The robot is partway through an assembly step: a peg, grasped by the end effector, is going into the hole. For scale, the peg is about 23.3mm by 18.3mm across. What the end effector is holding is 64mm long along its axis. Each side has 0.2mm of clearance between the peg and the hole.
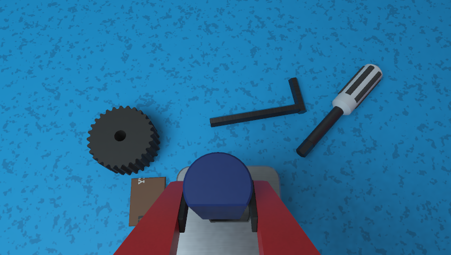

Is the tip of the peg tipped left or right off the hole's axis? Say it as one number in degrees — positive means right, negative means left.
0
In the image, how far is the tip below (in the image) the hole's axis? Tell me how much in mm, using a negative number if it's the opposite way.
0
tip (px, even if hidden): (221, 206)
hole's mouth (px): (229, 207)
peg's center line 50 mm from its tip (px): (218, 191)
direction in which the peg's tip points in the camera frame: [0.00, 0.35, 0.94]
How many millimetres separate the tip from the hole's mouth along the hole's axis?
Can't tell exactly when looking along the axis: probably 0 to 9 mm. A look from the side would help.
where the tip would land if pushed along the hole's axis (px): (221, 206)
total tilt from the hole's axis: 0 deg
